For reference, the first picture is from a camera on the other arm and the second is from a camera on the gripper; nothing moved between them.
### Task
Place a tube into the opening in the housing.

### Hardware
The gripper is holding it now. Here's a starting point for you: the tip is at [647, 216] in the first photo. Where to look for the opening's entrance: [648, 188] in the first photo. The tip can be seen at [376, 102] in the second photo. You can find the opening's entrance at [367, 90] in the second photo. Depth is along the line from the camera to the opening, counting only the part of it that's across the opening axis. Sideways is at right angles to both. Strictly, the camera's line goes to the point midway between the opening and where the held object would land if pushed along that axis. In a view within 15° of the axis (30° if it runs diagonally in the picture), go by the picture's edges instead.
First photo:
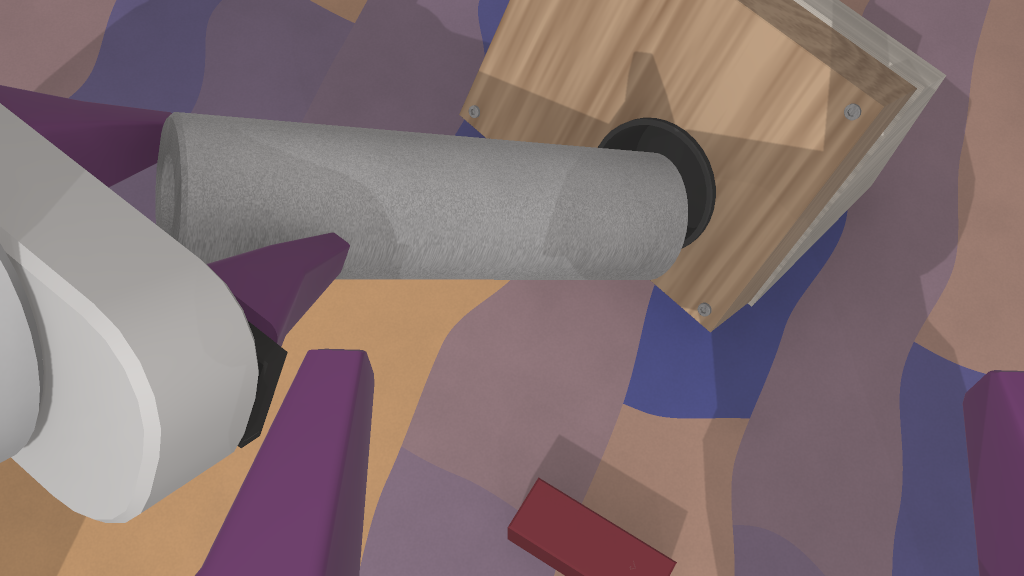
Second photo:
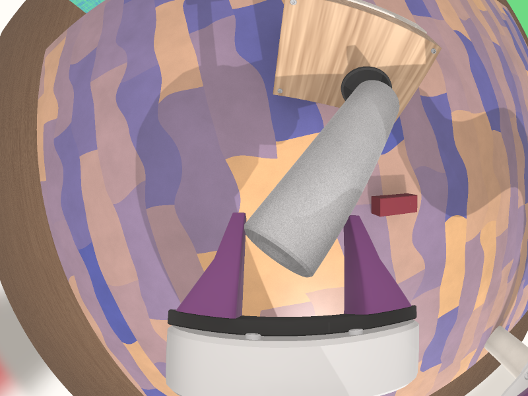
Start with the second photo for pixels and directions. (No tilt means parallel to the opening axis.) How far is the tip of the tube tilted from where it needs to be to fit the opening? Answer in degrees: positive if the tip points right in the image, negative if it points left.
+24°
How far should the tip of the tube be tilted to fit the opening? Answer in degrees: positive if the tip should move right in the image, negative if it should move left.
-24°
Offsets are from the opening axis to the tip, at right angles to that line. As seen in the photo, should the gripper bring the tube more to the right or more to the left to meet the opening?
It should bring it more to the left.
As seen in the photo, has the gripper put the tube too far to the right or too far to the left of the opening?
It has put it too far to the right.
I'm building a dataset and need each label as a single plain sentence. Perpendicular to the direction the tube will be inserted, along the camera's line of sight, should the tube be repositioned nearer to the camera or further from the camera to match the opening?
It should be repositioned nearer to the camera.
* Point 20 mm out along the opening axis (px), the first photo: [613, 204]
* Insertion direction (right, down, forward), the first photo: [0.59, -0.31, 0.75]
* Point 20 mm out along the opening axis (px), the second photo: [372, 106]
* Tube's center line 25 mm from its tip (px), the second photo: [367, 118]
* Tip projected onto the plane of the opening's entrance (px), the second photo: [373, 95]
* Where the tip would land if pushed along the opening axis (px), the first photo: [661, 209]
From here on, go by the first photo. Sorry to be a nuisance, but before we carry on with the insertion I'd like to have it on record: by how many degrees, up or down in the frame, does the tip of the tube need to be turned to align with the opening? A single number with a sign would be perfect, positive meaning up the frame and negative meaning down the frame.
+23°
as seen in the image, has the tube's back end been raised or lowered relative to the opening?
it's been raised.
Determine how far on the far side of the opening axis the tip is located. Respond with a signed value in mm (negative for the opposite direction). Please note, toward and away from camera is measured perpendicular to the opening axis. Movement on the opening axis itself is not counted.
-1.2
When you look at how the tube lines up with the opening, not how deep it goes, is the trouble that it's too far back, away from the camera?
No
